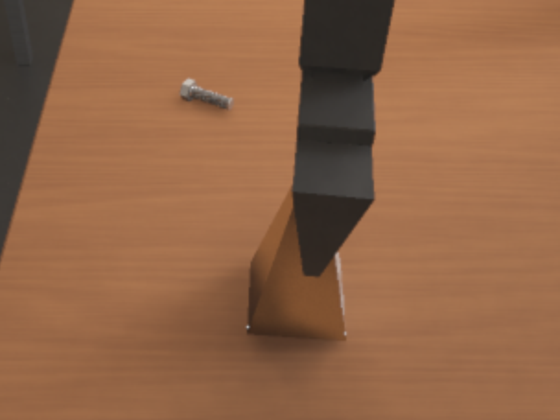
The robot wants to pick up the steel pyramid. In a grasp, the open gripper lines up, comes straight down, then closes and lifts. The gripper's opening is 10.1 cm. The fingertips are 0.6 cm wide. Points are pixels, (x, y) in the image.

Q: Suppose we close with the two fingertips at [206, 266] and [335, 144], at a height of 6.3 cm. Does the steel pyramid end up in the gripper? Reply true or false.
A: false
